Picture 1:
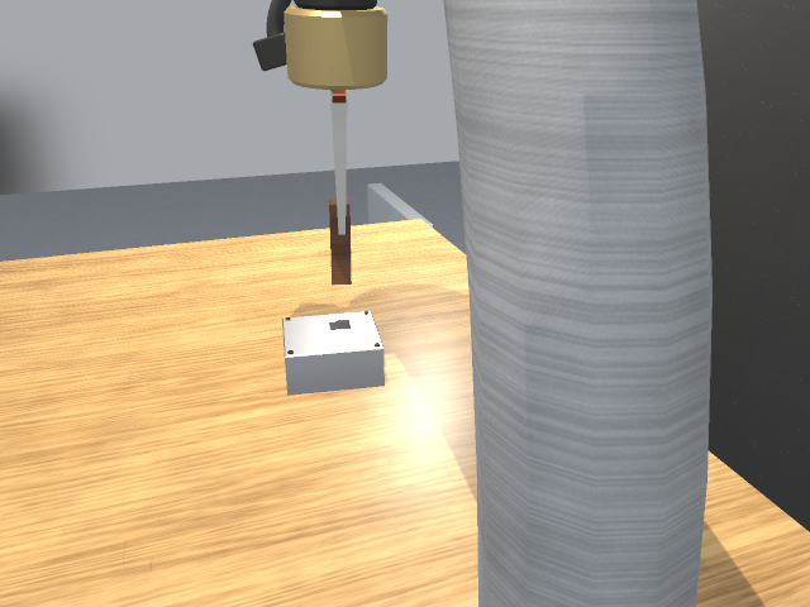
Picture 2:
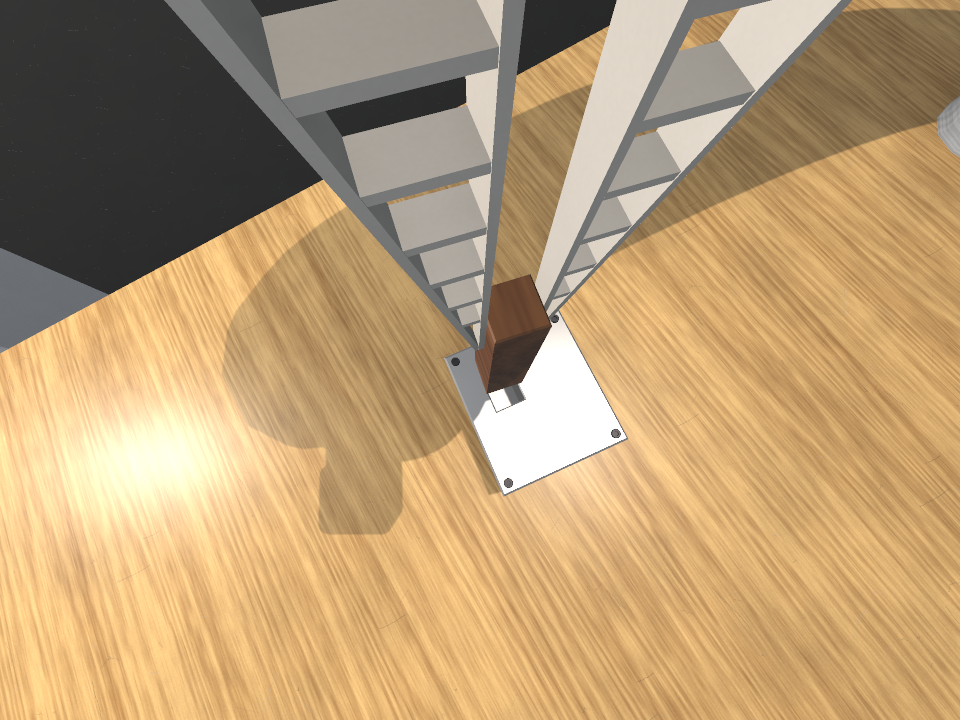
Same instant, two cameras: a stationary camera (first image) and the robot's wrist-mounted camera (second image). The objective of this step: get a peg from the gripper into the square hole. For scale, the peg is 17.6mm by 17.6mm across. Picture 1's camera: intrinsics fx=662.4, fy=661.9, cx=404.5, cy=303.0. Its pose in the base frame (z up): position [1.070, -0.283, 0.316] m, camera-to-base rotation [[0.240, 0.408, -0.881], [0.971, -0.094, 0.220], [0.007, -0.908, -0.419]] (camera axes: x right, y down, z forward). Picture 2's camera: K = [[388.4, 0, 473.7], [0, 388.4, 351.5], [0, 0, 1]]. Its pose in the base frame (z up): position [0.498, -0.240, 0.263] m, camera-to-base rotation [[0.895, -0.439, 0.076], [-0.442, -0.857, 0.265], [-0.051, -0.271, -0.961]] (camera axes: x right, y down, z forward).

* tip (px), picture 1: (341, 280)
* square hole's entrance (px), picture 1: (339, 324)
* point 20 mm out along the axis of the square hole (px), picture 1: (339, 305)
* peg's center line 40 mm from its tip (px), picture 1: (340, 239)
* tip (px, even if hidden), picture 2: (498, 371)
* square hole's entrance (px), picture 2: (504, 391)
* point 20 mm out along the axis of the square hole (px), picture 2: (505, 384)
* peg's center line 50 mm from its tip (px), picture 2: (506, 336)
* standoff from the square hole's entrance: 43.0 mm
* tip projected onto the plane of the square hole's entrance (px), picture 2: (497, 387)
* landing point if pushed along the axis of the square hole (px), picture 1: (343, 323)
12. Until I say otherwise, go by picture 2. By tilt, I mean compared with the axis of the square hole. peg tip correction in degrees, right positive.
2.9
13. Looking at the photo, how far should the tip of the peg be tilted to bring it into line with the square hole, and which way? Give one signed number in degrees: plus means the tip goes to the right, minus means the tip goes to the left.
2.9°
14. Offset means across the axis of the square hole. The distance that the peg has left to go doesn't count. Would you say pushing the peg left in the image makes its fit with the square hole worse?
Yes
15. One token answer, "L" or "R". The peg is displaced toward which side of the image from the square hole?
L
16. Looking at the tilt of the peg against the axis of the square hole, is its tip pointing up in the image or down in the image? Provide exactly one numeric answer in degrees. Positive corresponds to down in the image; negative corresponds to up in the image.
1.4
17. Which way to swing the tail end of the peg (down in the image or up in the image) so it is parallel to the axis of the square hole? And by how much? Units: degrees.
down, 1.4°
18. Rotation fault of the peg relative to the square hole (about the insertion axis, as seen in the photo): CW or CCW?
CW
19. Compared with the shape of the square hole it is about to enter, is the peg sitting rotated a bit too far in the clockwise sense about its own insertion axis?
Yes
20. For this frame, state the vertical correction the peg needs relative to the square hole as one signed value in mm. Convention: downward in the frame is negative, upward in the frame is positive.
-2.0 mm
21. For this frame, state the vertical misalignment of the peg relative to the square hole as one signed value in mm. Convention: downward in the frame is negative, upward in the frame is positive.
+2.0 mm
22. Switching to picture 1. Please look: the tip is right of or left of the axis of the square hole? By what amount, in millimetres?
right, 3.1 mm
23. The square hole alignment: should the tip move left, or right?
left
